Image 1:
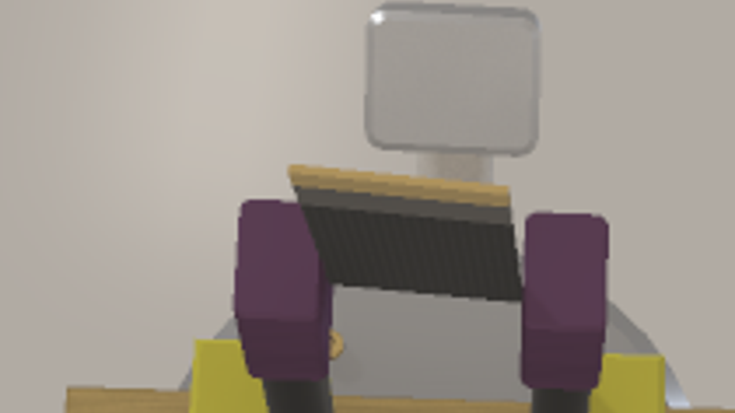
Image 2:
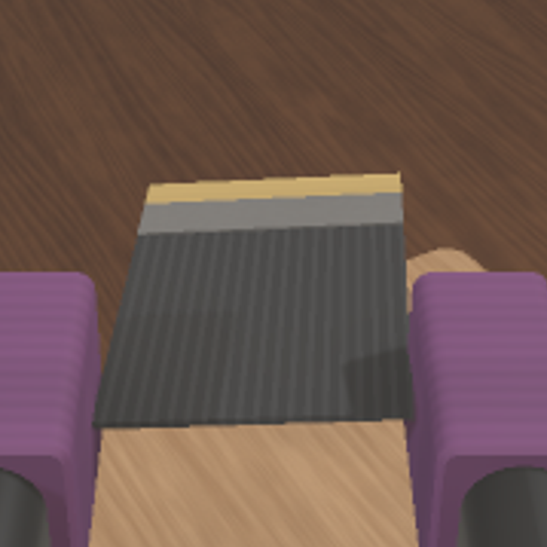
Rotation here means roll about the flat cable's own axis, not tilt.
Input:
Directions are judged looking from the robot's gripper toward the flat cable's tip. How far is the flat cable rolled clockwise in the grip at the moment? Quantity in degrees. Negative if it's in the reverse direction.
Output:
-4.5
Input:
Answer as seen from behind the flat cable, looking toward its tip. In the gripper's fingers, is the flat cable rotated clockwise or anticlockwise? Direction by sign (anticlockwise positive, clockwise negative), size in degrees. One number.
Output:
4.5
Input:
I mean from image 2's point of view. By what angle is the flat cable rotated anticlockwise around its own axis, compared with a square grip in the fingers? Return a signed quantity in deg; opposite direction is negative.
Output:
4.5
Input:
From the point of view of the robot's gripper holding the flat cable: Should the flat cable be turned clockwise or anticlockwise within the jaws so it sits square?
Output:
clockwise
